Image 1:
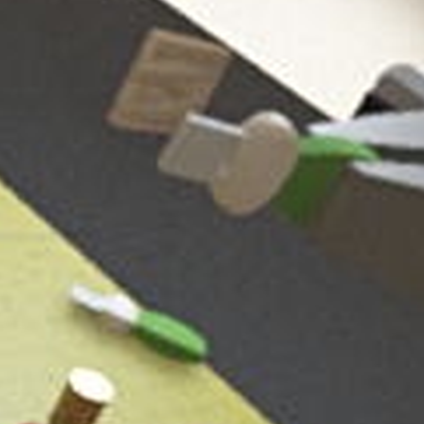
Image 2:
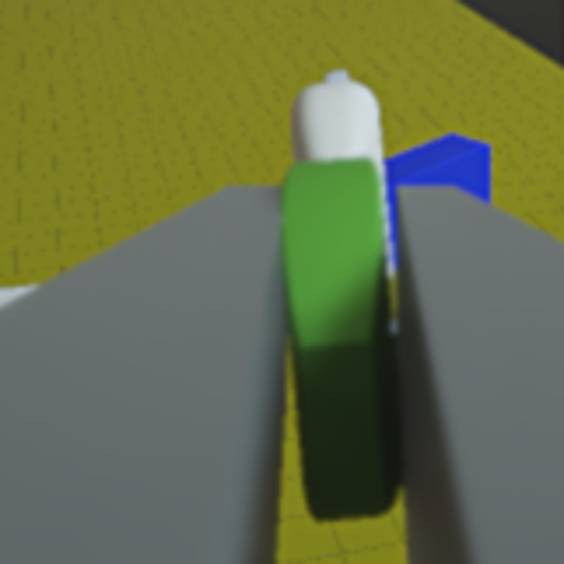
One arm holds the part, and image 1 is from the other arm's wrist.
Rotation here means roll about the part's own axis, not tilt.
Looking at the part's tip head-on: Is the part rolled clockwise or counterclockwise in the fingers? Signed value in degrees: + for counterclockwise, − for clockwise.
-5
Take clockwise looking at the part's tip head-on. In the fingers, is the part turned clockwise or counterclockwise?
clockwise
